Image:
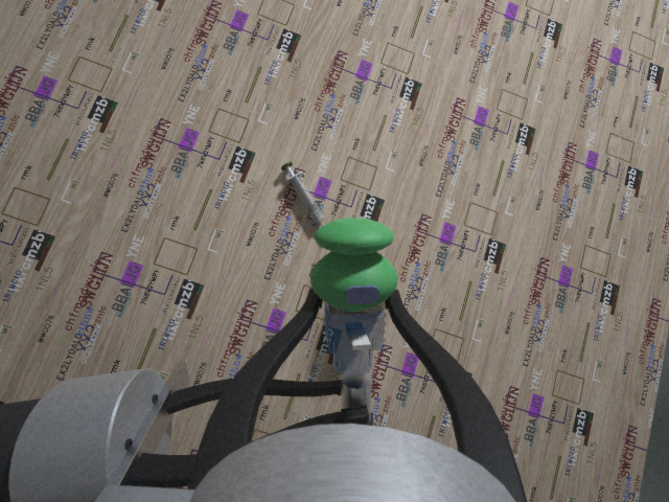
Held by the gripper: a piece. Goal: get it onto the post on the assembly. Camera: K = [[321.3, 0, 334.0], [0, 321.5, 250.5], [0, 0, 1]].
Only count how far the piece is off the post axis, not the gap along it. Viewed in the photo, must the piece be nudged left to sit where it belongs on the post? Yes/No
No
